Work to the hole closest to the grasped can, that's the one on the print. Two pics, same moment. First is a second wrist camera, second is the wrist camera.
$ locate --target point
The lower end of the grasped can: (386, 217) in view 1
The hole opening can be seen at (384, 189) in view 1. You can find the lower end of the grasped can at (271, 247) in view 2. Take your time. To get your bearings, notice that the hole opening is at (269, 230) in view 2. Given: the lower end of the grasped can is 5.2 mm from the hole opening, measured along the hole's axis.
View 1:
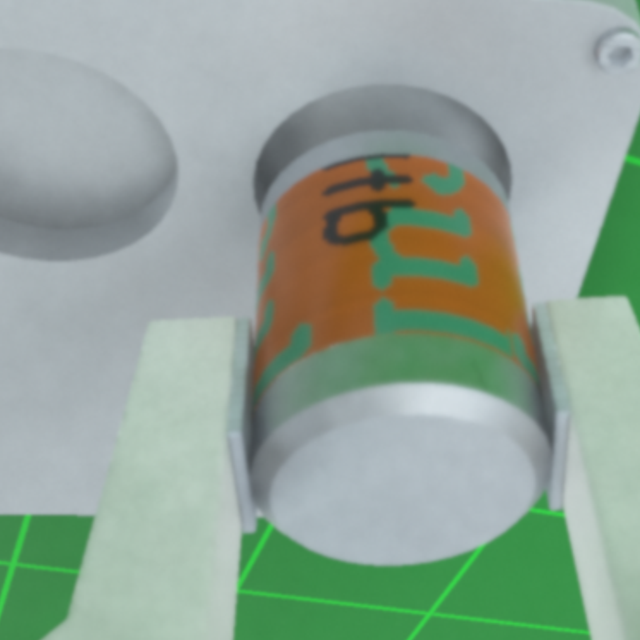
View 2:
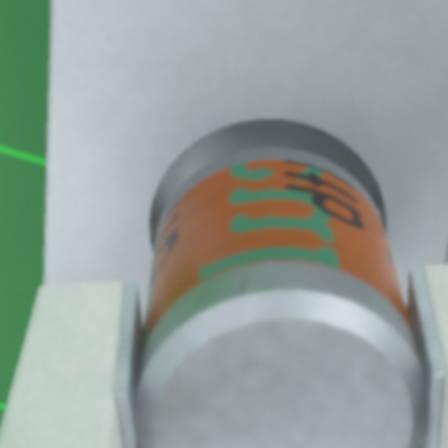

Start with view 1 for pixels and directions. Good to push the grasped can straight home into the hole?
Yes. It's lined up and straight, so slide it straight in.
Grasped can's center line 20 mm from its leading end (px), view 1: (394, 338)
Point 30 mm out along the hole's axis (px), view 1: (396, 371)
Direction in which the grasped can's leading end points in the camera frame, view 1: [-0.12, -0.72, 0.68]
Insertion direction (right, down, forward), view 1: [-0.12, -0.72, 0.68]
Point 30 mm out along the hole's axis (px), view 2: (278, 346)
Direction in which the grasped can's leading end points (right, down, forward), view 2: [-0.13, -0.46, 0.88]
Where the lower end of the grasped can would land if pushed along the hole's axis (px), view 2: (269, 230)
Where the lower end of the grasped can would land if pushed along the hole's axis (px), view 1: (384, 189)
